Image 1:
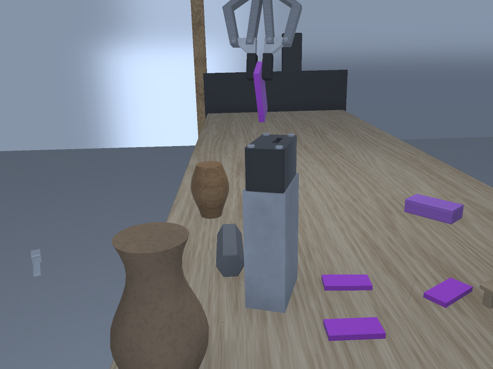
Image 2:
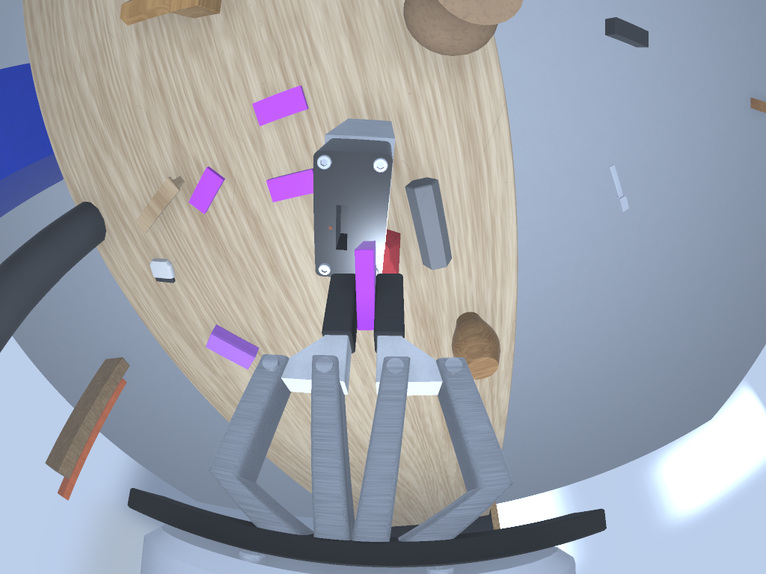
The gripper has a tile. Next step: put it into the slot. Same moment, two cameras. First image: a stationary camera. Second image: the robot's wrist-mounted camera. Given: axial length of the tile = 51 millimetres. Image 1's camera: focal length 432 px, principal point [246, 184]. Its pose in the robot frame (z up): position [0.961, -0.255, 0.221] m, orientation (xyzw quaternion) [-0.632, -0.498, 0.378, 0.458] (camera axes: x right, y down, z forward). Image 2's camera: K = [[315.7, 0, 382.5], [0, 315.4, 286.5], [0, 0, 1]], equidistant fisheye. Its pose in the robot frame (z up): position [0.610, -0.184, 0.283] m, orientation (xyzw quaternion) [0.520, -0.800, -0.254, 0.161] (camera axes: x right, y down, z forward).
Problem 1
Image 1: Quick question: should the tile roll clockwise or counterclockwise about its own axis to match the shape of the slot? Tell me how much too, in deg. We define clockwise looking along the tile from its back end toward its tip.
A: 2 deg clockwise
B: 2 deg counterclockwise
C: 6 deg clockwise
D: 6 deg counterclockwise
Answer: C
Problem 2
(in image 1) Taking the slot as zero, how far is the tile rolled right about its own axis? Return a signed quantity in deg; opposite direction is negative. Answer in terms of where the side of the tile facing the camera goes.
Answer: +6
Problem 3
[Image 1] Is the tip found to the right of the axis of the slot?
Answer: no
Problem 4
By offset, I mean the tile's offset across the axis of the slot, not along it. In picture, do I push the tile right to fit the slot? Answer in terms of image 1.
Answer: Yes
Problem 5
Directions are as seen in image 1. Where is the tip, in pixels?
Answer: [263, 115]
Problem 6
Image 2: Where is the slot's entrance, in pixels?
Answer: [341, 228]
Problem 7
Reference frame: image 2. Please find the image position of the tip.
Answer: [370, 268]
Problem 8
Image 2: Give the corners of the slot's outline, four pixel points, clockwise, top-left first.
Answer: [336, 204], [348, 205], [346, 250], [335, 249]
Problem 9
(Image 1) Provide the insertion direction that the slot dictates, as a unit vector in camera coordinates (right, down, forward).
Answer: [0.02, 0.96, 0.30]
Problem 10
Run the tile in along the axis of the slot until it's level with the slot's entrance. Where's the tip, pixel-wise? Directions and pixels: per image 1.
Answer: [263, 138]
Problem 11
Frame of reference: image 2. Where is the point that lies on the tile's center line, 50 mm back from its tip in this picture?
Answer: [365, 290]
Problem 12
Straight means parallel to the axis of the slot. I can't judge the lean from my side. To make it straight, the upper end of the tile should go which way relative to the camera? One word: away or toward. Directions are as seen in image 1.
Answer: away
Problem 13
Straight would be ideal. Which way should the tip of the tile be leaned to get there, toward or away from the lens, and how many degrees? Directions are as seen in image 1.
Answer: Toward the lens, 23°
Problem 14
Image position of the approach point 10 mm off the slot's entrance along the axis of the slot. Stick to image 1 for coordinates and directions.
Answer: [277, 130]
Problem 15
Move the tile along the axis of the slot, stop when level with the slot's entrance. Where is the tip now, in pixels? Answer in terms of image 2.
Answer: [371, 244]
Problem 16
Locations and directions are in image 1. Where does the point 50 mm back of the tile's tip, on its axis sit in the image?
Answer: [258, 68]
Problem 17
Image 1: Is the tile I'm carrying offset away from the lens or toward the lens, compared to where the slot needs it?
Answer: It's offset away from the lens.
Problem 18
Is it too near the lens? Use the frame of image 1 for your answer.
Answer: No
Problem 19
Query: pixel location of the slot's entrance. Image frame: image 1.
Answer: [277, 140]
